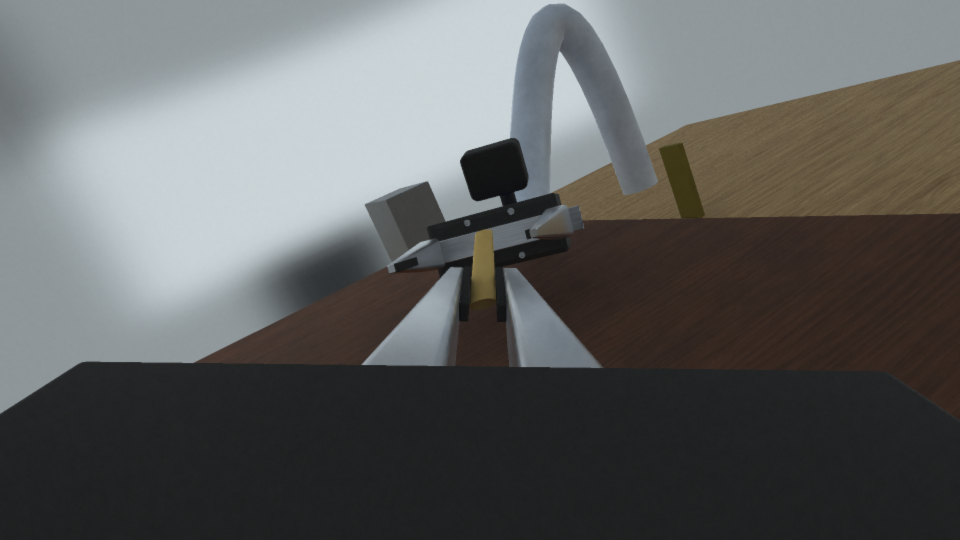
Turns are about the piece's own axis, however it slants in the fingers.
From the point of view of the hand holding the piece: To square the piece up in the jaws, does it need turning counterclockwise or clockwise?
clockwise
